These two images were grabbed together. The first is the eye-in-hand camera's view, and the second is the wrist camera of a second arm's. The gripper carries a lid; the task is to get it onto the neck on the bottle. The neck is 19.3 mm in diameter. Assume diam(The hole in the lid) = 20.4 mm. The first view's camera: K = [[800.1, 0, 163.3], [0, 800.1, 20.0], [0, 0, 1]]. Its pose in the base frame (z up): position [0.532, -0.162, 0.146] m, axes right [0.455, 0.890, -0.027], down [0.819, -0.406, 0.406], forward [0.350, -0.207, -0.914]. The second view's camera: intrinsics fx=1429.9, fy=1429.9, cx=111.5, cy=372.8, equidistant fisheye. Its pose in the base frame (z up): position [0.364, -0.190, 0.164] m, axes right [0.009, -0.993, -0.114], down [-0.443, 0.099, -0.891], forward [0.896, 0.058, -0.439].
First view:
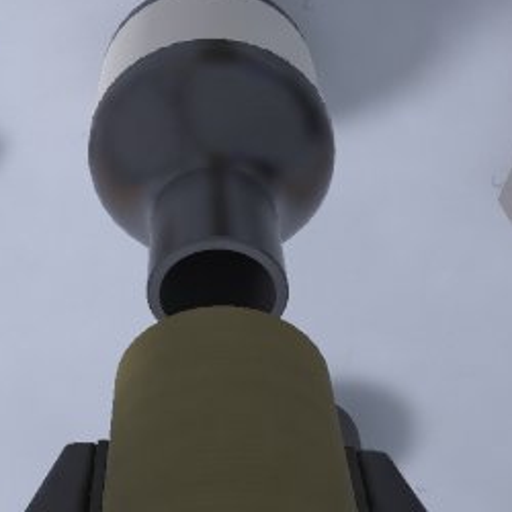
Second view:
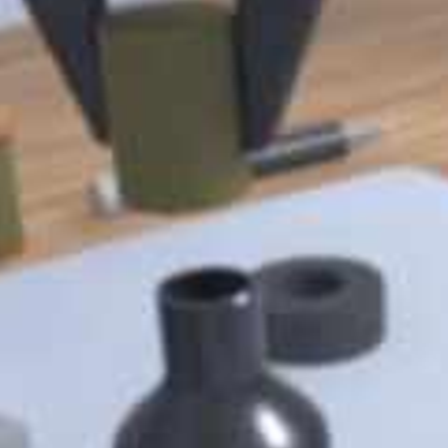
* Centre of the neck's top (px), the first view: [217, 295]
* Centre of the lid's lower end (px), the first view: [222, 386]
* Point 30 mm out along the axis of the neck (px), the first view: [227, 510]
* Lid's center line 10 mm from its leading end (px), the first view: [226, 470]
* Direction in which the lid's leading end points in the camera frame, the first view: [0.03, -0.41, 0.91]
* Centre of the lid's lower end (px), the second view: [184, 192]
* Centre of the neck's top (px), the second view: [206, 285]
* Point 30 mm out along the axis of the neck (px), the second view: [191, 127]
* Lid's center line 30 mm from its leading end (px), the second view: [166, 24]
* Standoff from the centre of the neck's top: 20 mm
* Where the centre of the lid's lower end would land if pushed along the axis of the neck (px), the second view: [195, 298]
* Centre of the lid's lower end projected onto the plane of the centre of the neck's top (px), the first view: [216, 261]

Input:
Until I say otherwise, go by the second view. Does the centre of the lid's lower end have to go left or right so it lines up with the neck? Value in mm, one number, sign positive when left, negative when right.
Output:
-2

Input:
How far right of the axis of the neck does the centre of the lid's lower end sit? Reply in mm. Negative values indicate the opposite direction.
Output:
-2

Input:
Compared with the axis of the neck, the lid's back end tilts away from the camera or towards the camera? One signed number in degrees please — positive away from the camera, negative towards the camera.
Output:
0.0

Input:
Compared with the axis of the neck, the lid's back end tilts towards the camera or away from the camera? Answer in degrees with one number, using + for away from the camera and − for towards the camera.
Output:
0.0

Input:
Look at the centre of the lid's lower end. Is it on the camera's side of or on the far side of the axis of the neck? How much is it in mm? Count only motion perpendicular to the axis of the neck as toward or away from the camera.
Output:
Camera's side, 5 mm
